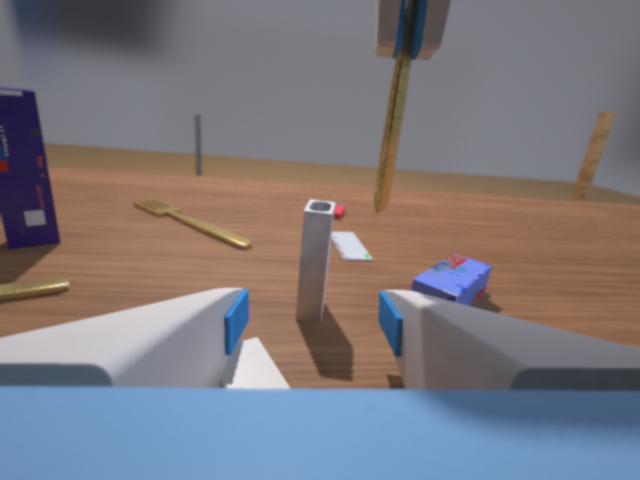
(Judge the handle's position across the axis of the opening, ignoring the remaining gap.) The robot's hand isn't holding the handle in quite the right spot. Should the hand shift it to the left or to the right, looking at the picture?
It should shift it to the left.
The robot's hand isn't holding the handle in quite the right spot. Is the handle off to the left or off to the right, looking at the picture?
It's off to the right.
